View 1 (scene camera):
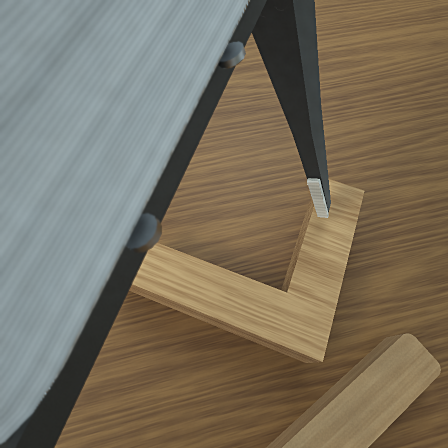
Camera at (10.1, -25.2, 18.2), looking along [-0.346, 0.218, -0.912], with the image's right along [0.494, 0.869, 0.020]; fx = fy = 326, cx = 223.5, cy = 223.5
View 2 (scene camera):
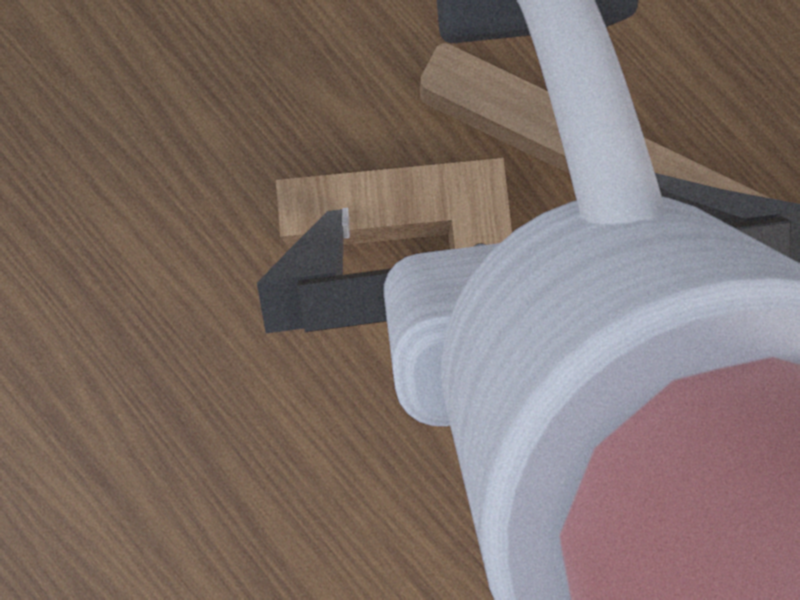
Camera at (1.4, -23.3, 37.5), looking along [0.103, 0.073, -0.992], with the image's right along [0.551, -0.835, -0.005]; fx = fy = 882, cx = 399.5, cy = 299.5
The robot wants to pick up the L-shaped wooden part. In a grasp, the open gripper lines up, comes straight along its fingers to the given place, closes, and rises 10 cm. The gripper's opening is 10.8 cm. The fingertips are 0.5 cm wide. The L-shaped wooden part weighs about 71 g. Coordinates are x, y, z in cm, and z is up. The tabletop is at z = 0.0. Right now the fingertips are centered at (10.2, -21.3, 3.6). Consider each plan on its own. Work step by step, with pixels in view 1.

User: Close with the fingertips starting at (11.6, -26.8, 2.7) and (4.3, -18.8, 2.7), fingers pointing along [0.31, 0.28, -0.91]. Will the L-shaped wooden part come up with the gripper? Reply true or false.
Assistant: Open fingertips: (200, 426) and (268, 203)
Their height above the table: 2.7 cm
Way in: clear.
The fingers overlap it by 0.4 cm from their tips.
Width at the pads: 2.2 cm
Once gripped, the pads press on it head-on.
Weight: about 71 g
Center of mass: (262, 277)
The pads can hold that.
Answer: true

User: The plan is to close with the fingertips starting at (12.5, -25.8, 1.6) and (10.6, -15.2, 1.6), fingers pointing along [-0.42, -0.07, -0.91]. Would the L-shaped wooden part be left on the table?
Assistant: Open fingertips: (231, 430) and (387, 276)
Their height above the table: 1.6 cm
Way in: clear.
The fingers overlap it by 1.4 cm from their tips.
They only catch its edge, so the first finger pushes it aside.
Answer: Yes.

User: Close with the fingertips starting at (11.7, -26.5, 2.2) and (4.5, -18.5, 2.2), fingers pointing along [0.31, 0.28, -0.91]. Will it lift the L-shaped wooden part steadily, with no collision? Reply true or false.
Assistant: Open fingertips: (209, 423) and (273, 207)
Their height above the table: 2.2 cm
Way in: clear.
The fingers overlap it by 1.0 cm from their tips.
Width at the pads: 2.3 cm
Once gripped, the pads press on it head-on.
Weight: about 71 g
Center of mass: (262, 277)
The pads can hold that.
Answer: true

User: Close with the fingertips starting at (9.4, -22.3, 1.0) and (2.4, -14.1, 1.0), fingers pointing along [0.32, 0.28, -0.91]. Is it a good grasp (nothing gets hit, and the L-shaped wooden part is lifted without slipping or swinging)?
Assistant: Open fingertips: (260, 326) and (310, 160)
Their height above the table: 1.0 cm
Way in: a finger hits the L-shaped wooden part at (241, 315).
Answer: No.
